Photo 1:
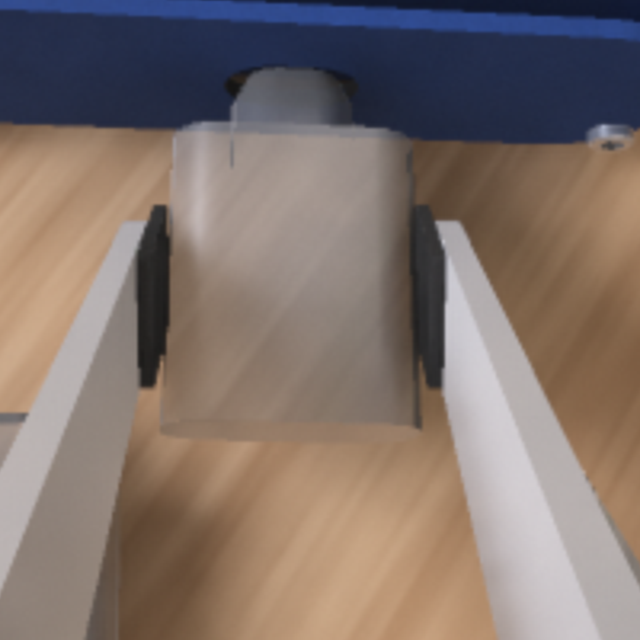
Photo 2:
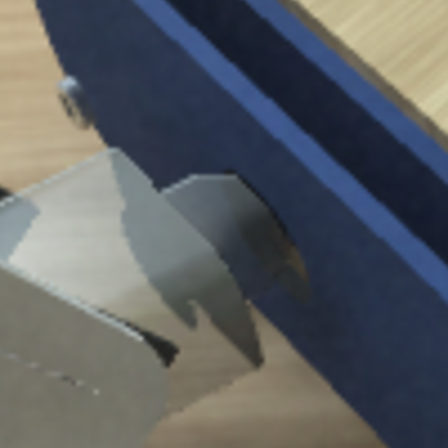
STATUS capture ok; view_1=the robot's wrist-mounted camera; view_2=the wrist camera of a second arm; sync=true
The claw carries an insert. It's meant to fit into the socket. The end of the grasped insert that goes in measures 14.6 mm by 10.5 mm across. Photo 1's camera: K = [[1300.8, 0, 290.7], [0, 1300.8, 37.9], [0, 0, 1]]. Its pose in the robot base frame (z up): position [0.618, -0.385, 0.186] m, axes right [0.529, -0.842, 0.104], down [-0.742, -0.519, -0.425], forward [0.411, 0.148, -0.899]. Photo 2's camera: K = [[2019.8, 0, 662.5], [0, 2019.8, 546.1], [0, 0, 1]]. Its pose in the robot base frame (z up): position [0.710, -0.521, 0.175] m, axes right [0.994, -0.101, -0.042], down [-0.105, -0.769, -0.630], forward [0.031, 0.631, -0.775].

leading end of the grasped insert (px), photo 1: [292, 81]
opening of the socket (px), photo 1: [291, 87]
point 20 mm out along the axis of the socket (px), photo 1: [291, 244]
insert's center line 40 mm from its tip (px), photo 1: [290, 419]
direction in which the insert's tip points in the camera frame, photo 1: [0.01, -0.91, 0.42]
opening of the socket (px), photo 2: [265, 235]
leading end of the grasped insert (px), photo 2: [259, 219]
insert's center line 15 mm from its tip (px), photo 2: [126, 287]
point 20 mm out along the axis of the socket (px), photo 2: [89, 326]
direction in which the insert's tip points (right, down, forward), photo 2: [0.79, -0.50, 0.35]
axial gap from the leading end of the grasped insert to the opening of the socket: 0.2 mm
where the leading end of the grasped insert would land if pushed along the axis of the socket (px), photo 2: [260, 218]
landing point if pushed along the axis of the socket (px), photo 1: [292, 79]
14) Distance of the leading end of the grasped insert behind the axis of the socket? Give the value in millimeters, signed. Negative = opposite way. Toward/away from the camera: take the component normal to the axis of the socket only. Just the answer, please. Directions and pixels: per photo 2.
-1.5
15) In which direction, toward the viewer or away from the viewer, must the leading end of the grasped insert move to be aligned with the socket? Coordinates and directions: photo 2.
away
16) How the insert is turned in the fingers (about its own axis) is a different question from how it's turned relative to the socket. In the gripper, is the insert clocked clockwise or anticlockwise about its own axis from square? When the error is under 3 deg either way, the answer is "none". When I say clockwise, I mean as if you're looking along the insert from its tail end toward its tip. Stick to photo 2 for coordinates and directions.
clockwise
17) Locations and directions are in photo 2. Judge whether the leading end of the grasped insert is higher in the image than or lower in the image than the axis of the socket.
higher
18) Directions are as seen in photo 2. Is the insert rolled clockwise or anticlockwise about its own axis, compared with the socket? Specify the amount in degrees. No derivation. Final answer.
0 deg
